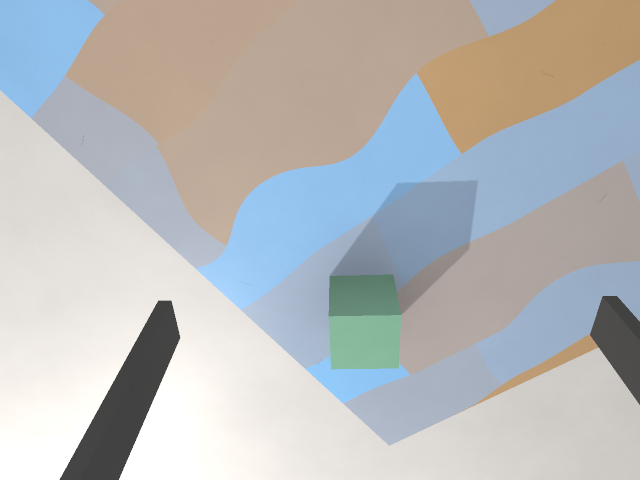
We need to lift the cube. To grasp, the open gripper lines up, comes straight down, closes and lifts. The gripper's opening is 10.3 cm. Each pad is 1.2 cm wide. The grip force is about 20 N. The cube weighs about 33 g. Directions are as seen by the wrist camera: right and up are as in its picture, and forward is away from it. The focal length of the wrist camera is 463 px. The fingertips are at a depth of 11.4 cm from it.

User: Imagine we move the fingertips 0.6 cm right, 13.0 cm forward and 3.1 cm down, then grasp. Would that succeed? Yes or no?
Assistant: Yes
